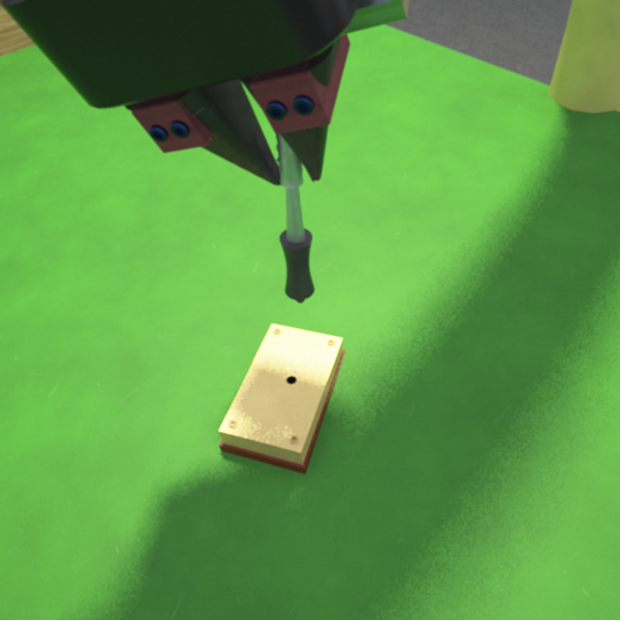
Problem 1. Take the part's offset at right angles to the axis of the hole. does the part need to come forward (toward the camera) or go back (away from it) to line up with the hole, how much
back, 3.2 mm
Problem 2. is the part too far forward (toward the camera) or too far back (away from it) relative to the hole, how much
too far forward, 3.2 mm
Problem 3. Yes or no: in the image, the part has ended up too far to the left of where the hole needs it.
No
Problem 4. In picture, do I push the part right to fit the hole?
No
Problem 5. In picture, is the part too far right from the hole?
Yes
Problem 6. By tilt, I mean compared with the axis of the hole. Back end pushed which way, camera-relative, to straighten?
Away from the camera.
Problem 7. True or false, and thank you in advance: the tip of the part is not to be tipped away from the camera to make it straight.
True
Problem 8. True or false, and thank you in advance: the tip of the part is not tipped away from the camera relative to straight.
False
